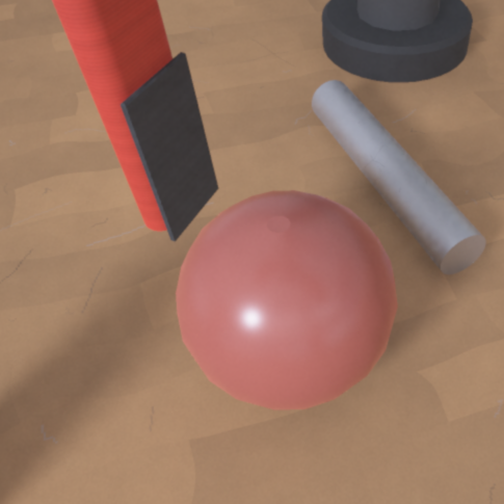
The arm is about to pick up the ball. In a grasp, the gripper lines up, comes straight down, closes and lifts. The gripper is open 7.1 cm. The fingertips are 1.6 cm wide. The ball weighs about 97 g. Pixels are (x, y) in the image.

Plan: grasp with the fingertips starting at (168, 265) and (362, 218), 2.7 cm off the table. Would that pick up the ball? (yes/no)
no
